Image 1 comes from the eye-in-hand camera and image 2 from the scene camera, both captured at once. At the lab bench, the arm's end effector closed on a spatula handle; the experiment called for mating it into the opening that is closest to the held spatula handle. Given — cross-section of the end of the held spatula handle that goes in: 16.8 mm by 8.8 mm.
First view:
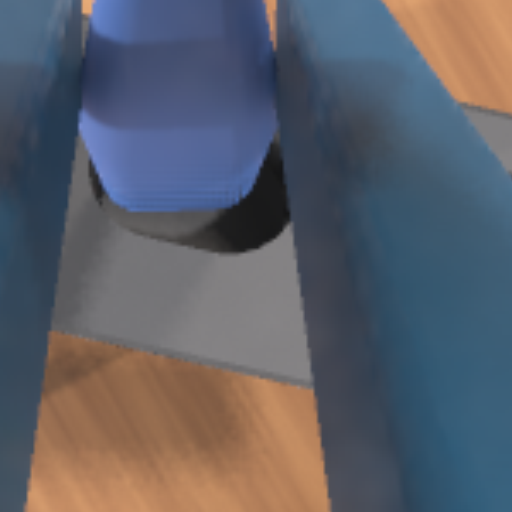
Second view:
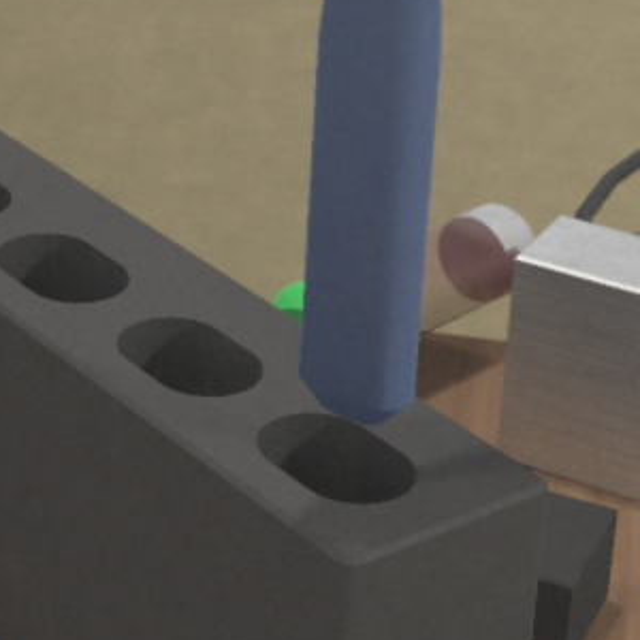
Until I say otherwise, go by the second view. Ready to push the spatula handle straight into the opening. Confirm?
No. Roll the spatula handle 15.6 deg clockwise, as seen from its tail end. Then slide it straight in.
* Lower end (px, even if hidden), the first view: (178, 174)
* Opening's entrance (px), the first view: (195, 173)
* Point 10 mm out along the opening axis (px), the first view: (196, 164)
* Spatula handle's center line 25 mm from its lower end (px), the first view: (179, 147)
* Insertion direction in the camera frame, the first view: [-0.06, 0.12, 0.99]
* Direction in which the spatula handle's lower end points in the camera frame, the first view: [-0.06, 0.12, 0.99]
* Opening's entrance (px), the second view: (335, 457)
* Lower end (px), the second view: (354, 409)
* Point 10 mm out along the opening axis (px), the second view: (339, 394)
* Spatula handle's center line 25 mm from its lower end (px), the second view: (365, 246)
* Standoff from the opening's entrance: 8.1 mm
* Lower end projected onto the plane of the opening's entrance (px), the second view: (350, 459)
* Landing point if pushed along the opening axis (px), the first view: (178, 181)
